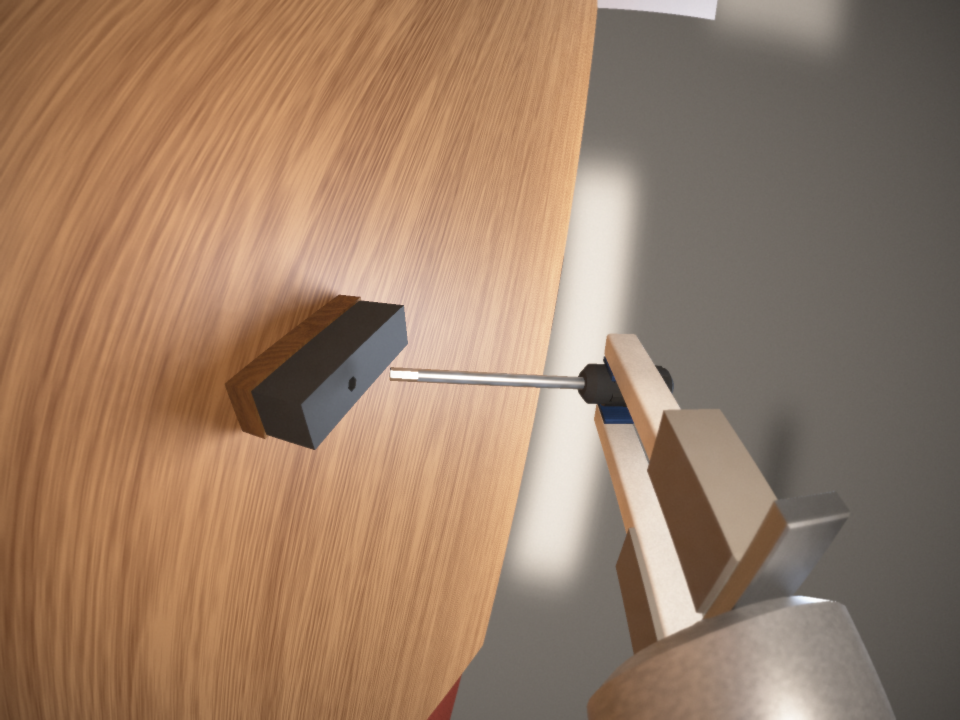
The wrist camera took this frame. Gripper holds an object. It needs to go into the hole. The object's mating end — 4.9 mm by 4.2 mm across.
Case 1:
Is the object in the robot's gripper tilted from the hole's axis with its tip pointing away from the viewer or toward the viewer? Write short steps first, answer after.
If it were straight, the object would be seen about 63° from end-on
It's seen about 89° from end-on
Its back end leans 89 - 63 = 26° away from the viewer, so its tip points toward the viewer
Final answer: toward

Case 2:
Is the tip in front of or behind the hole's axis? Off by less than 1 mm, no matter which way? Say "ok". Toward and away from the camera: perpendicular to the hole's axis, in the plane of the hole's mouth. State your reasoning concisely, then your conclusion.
Tip at (389, 373), hole at (352, 384)
Gap along the axis ≈ 9.7 mm
Pushed straight in, it lands at (366, 369)
Its miss has a component of 11.2 px away from the viewer
Scale that way ≈ 1.4 px/mm
Offset = 11.2 / 1.4 = 8.0 mm
Final answer: behind

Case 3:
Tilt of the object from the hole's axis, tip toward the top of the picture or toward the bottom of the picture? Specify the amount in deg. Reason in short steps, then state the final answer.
Tip at (389, 373)
50 mm back along its center line: (526, 380)
If it were straight, that would be at (528, 398)
The difference has a component of 19.4 px toward the top of the picture
At about 2.88 px/mm, that's 19.4 / 2.88 = 6.7 mm
Its back end leans asin(6.7 / 50) = 8° that way, so its tip points toward the bottom of the picture
Final answer: 8° down

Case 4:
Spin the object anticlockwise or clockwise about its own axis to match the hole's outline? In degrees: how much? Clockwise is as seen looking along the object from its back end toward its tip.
Unclear from this view: probably between 7° clockwise and 27° anticlockwise. I'd look again from closer, or from another side.
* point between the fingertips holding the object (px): (614, 379)
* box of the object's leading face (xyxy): [389, 367, 390, 380]
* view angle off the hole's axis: 59°
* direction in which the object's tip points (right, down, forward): [-0.98, -0.06, -0.19]
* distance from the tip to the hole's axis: 10.0 mm
